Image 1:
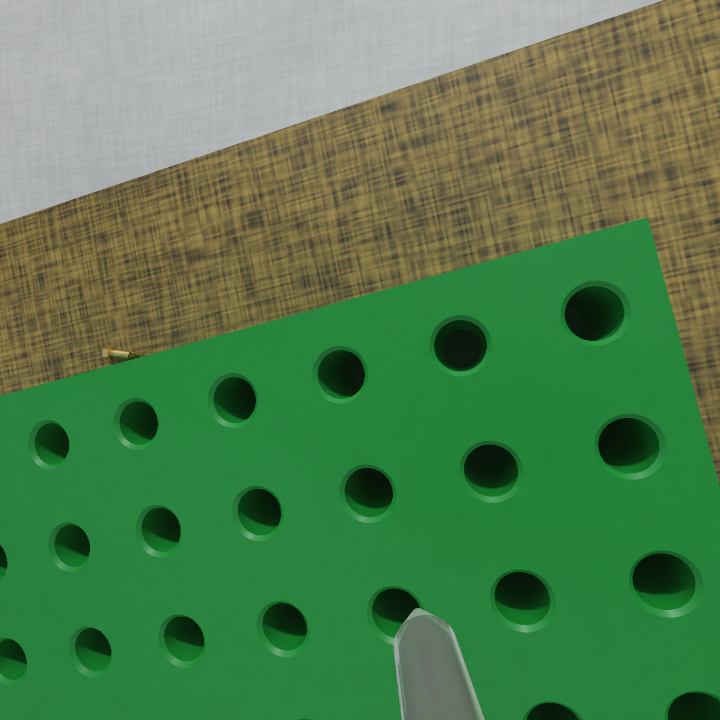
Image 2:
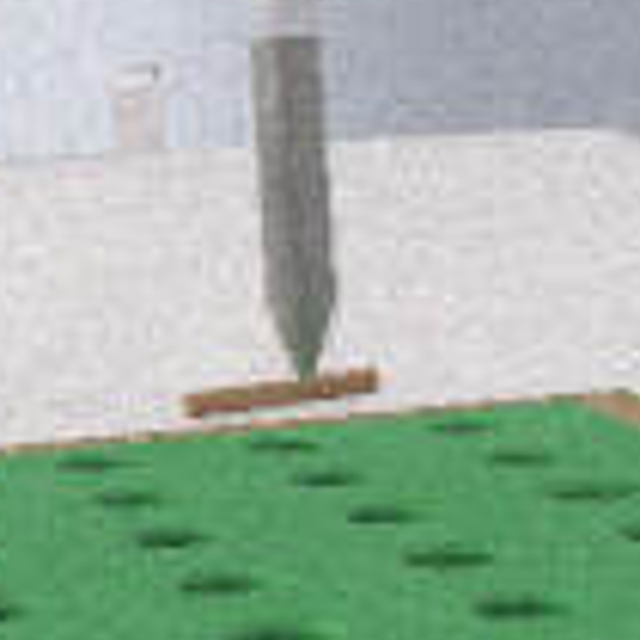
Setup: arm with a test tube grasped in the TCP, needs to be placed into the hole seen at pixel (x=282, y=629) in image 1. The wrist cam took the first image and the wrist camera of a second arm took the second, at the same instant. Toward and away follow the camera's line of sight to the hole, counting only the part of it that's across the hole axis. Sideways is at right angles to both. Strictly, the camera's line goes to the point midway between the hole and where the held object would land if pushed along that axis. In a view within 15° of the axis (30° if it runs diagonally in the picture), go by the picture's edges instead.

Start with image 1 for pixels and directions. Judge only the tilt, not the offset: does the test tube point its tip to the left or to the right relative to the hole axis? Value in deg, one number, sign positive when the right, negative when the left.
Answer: -12

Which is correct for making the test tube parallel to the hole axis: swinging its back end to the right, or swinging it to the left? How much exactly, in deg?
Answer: left, 12°

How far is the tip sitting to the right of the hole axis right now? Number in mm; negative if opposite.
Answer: +25

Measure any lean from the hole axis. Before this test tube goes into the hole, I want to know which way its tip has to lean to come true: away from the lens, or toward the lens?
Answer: Toward the lens

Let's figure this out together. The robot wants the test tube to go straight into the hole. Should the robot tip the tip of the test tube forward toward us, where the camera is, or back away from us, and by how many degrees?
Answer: Forward toward us, 6 degrees.

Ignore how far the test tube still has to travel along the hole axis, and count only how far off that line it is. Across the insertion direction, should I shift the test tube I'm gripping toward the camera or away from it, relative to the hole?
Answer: I should shift it away from the camera.

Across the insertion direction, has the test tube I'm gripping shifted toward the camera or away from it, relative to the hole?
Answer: It has shifted toward the camera.
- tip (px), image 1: (418, 615)
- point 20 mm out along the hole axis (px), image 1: (245, 684)
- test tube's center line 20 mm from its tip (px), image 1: (434, 687)
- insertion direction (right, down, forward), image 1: [0.22, -0.01, 0.98]
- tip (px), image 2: (305, 379)
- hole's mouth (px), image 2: (454, 555)
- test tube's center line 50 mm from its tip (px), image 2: (283, 12)
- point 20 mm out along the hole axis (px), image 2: (447, 395)
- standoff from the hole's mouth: 17 mm
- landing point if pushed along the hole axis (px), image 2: (313, 506)
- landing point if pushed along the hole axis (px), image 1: (425, 574)

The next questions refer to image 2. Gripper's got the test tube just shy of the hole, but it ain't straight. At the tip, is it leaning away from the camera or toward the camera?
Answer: Toward
